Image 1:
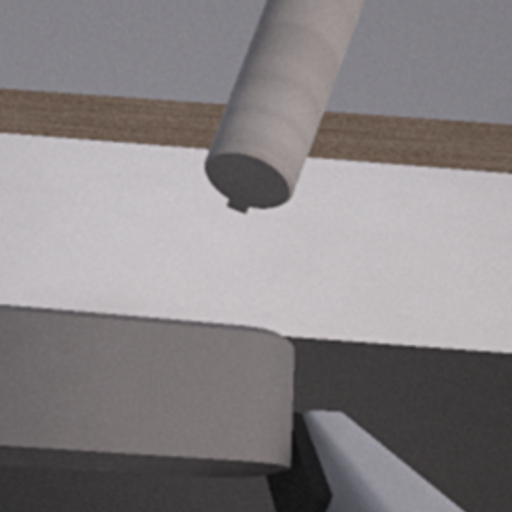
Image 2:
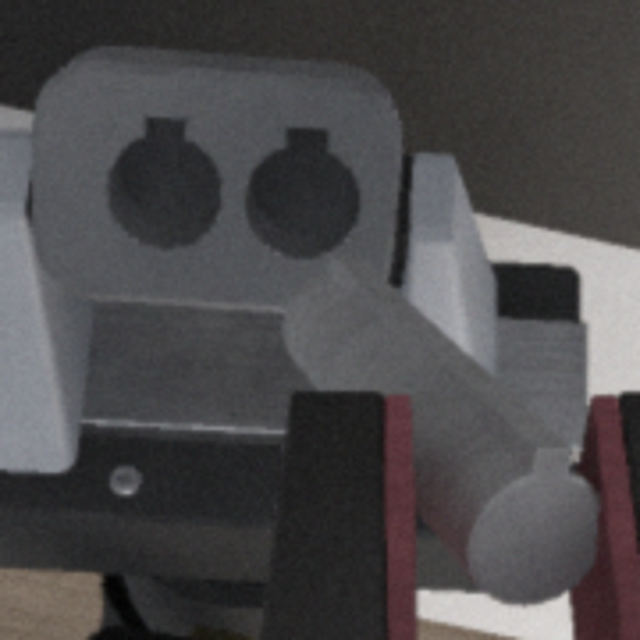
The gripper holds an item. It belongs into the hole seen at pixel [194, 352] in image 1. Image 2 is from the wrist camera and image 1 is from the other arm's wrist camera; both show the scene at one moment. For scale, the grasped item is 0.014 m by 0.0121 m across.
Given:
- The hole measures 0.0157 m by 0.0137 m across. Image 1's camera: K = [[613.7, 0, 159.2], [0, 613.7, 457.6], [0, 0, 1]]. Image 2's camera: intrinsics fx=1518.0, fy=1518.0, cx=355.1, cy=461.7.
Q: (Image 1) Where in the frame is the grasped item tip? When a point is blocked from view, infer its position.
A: (247,182)

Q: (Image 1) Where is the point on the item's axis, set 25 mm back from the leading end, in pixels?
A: (311,13)

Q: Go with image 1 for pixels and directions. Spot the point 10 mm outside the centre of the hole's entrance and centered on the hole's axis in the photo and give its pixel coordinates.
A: (198,281)

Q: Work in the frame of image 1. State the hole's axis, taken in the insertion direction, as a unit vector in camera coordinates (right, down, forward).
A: [-0.05, 0.99, -0.10]

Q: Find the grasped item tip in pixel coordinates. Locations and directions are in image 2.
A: (334,322)

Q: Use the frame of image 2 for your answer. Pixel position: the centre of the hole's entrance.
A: (302,202)

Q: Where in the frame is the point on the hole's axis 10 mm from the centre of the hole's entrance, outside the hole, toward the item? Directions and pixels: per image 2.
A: (301,220)

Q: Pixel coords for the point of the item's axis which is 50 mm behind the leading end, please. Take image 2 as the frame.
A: (516,518)

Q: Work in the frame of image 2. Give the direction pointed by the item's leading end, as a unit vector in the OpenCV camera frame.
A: [-0.31, -0.40, 0.86]

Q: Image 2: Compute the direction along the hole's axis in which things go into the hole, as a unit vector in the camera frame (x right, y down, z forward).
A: [-0.02, -0.37, 0.93]

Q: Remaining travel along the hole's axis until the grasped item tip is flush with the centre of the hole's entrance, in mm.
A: 20.0 mm

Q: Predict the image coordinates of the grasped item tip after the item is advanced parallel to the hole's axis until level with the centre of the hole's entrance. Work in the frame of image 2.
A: (333,276)

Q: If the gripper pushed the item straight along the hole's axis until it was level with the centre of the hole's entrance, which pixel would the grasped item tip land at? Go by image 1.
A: (241,336)

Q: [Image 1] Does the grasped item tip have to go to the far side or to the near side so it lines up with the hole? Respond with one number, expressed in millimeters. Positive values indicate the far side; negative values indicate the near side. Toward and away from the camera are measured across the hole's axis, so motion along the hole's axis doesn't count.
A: 7.9

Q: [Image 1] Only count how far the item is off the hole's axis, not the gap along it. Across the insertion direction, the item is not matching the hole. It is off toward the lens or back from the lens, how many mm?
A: Toward the lens, 7.9 mm.

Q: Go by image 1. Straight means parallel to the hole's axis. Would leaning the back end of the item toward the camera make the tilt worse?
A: No

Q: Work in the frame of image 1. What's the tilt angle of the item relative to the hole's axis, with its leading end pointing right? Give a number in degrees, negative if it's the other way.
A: -17
